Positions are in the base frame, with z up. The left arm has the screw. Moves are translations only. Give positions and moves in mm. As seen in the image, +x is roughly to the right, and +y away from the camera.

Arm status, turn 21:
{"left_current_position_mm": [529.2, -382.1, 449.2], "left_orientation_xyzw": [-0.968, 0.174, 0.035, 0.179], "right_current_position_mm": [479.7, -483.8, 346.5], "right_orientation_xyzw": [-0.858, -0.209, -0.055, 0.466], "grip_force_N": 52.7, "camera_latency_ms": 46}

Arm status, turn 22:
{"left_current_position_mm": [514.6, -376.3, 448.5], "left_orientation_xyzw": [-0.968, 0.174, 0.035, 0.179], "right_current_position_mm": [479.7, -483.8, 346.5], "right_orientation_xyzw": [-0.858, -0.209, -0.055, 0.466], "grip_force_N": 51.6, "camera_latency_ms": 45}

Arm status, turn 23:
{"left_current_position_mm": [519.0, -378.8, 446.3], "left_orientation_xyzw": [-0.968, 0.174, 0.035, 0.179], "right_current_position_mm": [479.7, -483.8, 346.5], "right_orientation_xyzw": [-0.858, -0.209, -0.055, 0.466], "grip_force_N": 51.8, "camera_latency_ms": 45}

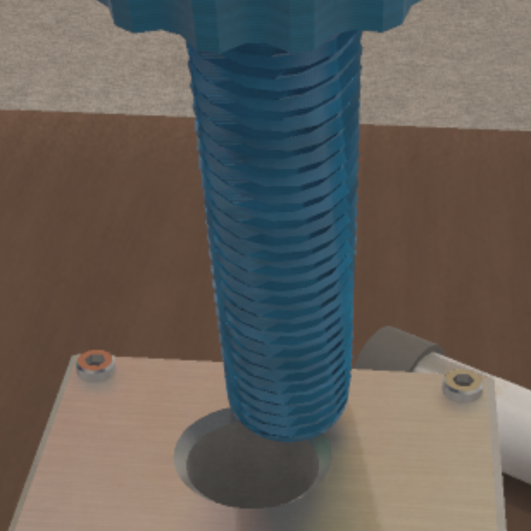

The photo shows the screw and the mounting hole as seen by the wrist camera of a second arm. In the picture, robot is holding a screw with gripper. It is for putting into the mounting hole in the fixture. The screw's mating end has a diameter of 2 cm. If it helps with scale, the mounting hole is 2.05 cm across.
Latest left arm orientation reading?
[-0.968, 0.174, 0.035, 0.179]
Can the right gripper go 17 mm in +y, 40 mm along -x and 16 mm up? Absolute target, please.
[439.7, -466.8, 362.5]
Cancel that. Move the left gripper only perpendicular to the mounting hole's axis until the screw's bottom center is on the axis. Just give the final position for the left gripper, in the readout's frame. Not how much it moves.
[514.5, -390.8, 446.3]
